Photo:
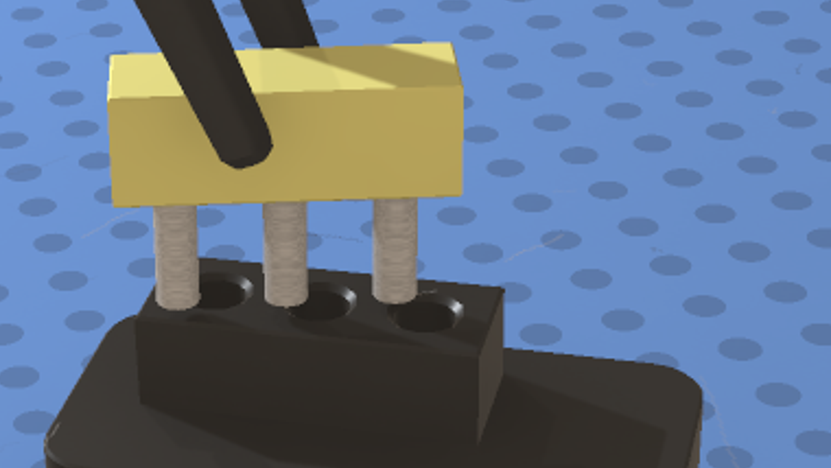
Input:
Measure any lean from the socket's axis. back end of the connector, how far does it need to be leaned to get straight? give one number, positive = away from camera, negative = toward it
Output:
-4°

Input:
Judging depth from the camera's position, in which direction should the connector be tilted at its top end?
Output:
Toward the camera's position

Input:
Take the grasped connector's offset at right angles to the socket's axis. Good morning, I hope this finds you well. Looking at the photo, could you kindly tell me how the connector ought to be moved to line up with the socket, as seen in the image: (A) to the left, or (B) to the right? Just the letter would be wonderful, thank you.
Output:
B

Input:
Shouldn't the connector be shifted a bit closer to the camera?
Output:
No

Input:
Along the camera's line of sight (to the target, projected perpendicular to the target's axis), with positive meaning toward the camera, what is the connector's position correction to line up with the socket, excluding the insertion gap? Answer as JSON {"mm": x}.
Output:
{"mm": -1.8}

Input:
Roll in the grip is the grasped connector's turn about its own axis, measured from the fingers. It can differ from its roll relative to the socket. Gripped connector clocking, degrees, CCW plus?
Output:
+16°

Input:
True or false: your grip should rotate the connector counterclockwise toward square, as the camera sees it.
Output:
False

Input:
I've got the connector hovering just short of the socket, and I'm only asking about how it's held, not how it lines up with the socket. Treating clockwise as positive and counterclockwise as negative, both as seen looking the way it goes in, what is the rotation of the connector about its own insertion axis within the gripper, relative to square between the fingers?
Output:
-16°

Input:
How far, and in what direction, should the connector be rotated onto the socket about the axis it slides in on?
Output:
16 degrees clockwise

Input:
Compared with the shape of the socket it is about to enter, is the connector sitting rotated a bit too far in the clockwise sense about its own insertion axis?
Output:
No

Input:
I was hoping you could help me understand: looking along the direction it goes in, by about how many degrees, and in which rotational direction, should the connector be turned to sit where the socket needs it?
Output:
16° clockwise
